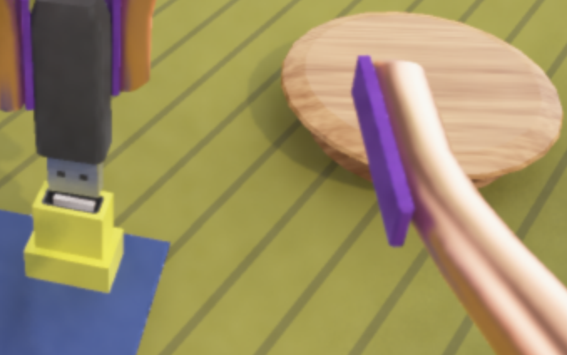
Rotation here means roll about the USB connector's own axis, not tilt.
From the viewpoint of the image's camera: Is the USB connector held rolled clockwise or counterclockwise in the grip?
clockwise
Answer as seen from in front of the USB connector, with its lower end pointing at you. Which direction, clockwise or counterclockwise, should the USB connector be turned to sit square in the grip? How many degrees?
30° clockwise
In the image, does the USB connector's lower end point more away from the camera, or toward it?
away
